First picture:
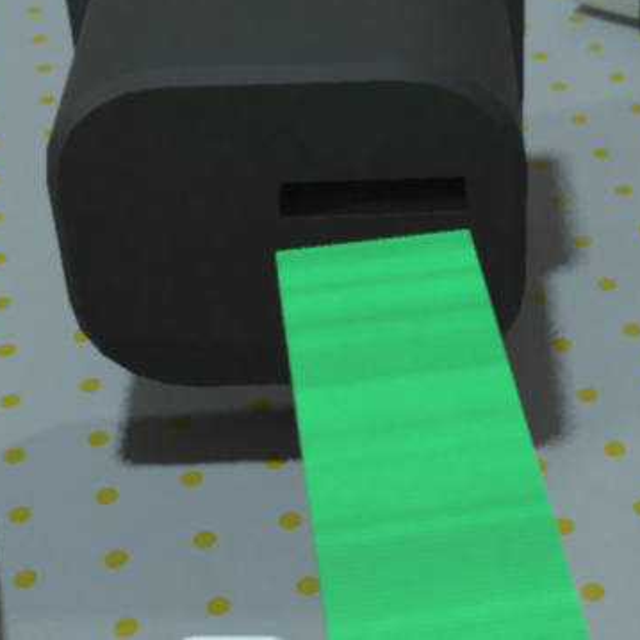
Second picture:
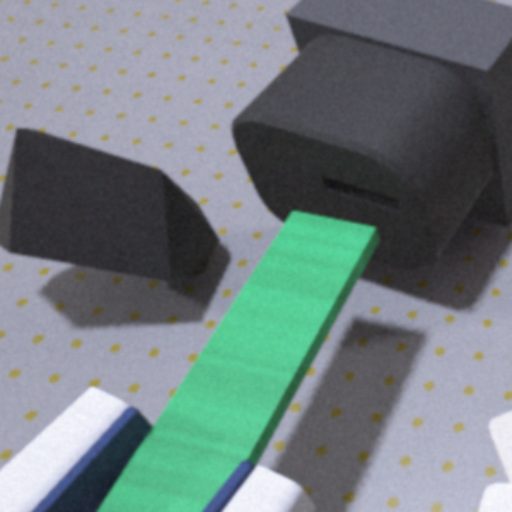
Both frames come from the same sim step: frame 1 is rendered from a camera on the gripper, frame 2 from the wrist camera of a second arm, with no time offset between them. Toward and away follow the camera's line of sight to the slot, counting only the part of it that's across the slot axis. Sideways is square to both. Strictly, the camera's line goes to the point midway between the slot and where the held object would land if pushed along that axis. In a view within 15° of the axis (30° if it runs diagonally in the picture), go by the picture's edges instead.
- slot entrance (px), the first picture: (373, 198)
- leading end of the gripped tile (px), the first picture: (373, 256)
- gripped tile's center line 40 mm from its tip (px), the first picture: (446, 595)
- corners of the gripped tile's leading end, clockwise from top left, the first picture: (275, 250), (468, 228), (468, 262), (278, 284)
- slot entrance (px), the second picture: (360, 194)
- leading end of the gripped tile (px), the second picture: (336, 225)
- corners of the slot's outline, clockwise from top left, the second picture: (320, 175), (397, 199), (401, 213), (325, 189)
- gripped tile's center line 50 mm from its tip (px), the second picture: (202, 450)
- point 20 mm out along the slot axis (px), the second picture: (304, 265)
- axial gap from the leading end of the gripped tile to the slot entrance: 9.1 mm
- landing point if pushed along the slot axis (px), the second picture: (361, 194)
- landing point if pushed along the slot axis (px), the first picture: (373, 198)
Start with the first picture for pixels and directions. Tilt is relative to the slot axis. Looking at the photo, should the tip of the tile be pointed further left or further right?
It should be pointed further right.
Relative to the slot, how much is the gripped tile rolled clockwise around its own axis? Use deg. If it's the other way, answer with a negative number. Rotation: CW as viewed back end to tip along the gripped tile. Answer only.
0
